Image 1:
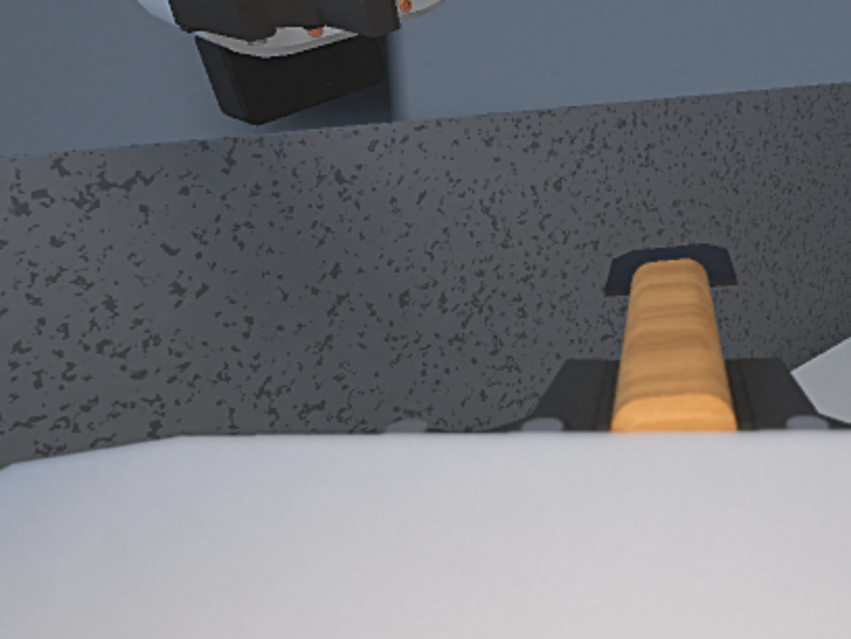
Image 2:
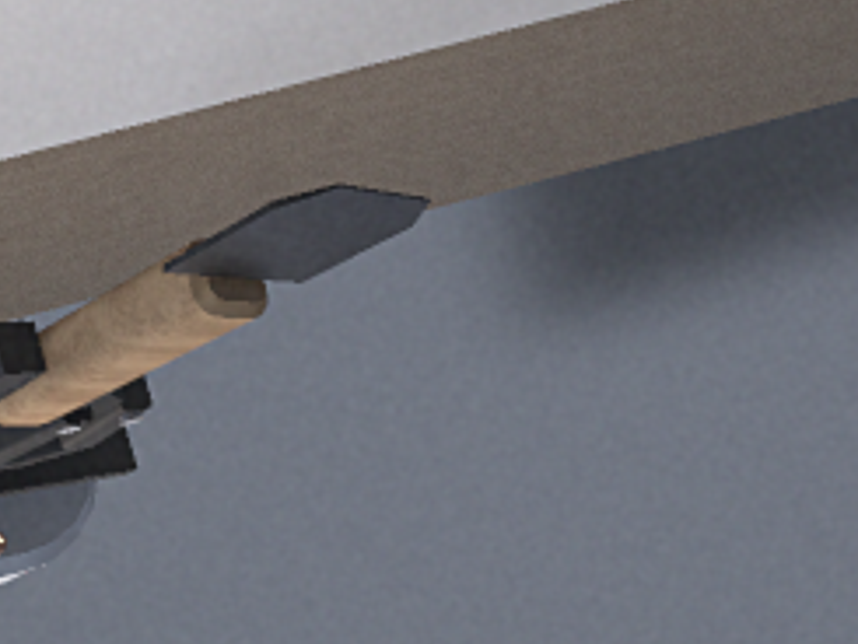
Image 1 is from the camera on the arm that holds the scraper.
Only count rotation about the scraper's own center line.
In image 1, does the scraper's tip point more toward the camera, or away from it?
Away
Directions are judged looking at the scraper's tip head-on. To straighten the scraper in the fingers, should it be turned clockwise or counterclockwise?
Counterclockwise
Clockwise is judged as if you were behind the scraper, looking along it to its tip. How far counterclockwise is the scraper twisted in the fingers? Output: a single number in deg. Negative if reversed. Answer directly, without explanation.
5
